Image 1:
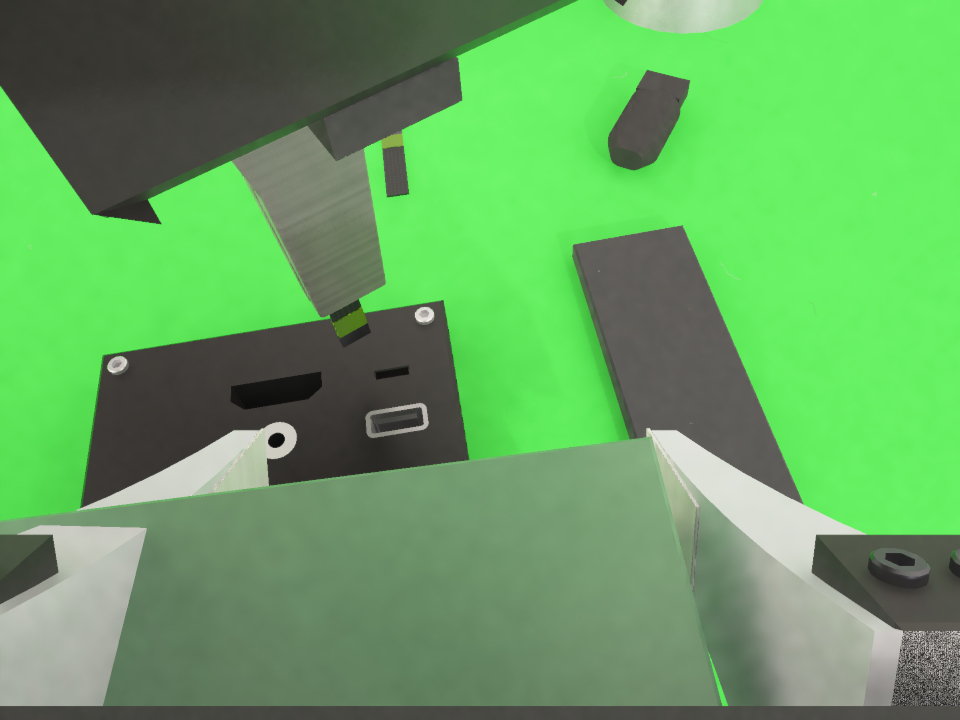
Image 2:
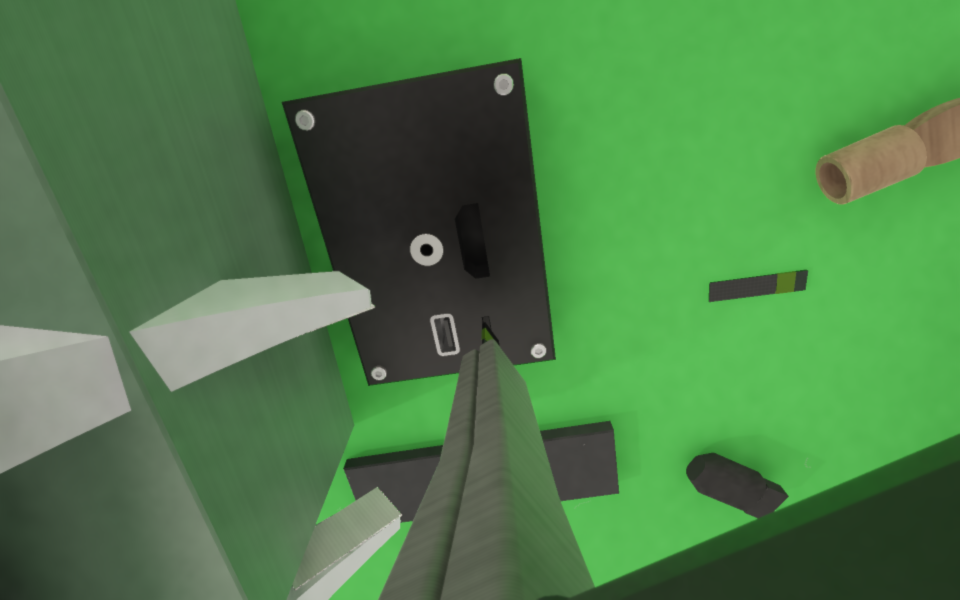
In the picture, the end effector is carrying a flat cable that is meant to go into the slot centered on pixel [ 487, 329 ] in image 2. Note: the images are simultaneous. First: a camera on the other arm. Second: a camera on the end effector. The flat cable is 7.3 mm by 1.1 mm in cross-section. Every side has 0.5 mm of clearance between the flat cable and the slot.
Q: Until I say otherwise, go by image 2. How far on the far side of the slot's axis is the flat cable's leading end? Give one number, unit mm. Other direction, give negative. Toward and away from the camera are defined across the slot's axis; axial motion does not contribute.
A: -6.1
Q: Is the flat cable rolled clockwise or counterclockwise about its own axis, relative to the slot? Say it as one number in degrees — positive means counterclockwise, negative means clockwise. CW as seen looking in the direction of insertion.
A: +25
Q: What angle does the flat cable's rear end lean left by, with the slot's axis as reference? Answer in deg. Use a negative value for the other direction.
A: +1
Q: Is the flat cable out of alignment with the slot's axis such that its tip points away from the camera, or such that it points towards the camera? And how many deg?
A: Away, 1 degree
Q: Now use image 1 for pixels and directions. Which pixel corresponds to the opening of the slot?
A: (391,372)
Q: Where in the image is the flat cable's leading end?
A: (356,338)
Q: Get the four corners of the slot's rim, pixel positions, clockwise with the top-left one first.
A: (375,371), (408,366), (408,373), (375,378)
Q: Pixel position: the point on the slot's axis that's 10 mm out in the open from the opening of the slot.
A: (385,350)
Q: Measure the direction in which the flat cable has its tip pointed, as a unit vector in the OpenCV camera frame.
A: [0.08, 0.53, 0.85]
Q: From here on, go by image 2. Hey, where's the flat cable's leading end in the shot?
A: (490,332)
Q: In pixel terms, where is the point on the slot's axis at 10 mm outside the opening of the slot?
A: (487,344)
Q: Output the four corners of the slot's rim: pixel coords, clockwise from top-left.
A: (481,317), (488,317), (492,339), (485,340)
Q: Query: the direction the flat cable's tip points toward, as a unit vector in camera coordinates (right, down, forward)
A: [0.02, -0.39, 0.92]
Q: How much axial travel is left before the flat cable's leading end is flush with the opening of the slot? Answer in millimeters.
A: 14.2 mm
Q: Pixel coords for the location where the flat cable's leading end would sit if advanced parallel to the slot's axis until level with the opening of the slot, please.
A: (489,311)
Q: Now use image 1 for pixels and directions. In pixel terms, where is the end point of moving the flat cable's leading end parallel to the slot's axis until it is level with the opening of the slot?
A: (367,370)
